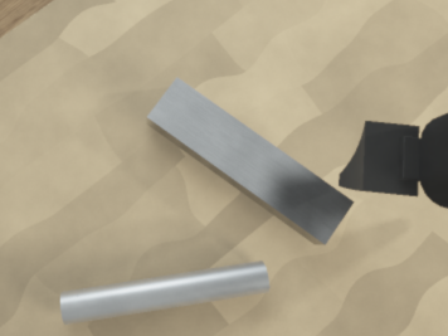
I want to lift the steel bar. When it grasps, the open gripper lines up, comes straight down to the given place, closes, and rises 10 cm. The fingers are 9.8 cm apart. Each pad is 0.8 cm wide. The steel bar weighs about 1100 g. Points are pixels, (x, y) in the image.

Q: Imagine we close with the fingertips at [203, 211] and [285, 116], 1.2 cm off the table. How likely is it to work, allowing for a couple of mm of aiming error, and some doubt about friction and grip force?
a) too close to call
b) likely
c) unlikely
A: b
